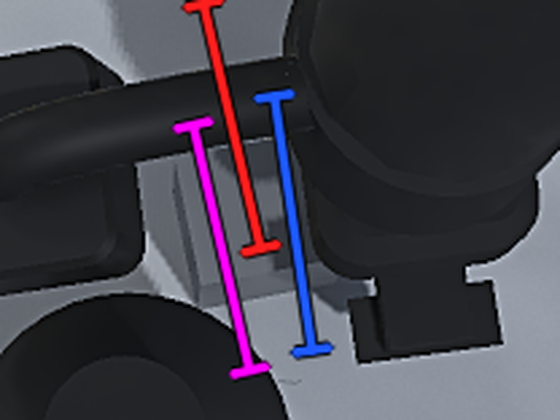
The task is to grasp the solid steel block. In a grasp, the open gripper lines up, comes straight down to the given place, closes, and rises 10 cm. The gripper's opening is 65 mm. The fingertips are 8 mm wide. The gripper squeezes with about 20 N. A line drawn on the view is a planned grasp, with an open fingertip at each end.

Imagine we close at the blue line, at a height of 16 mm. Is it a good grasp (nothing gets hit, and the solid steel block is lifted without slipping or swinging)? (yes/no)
yes
